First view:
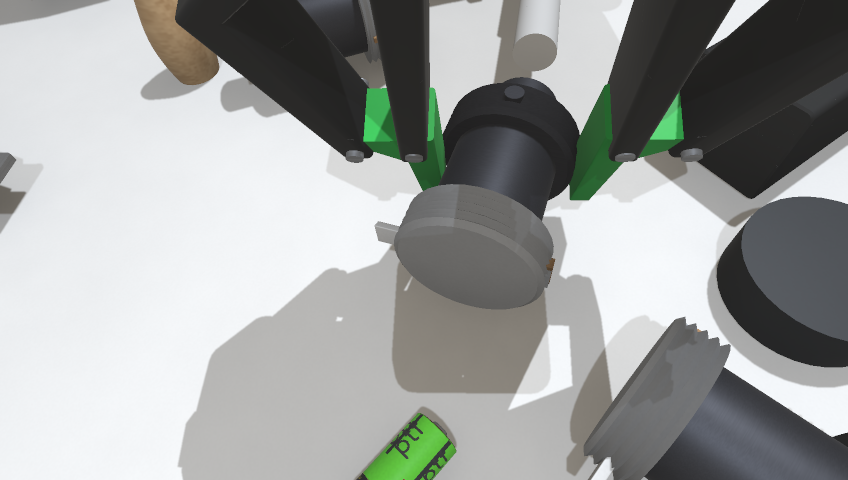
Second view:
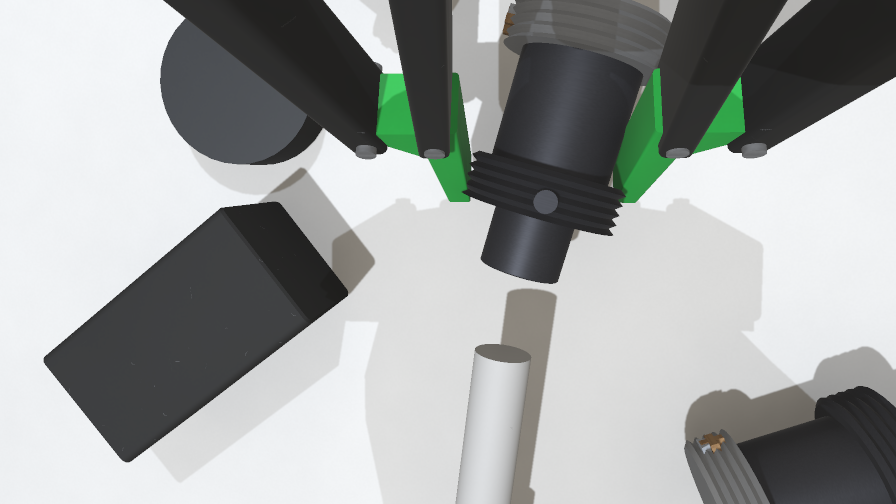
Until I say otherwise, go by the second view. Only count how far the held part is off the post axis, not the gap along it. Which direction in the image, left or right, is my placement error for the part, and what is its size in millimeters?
Right, 1.3 mm
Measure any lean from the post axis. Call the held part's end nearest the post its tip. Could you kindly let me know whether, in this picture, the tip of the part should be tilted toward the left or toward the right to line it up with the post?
The tip should be tilted toward the right.
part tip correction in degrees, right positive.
9
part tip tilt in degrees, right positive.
-9
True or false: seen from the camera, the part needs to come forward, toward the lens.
True
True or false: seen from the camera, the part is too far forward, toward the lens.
False
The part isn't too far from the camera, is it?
Yes, it is.
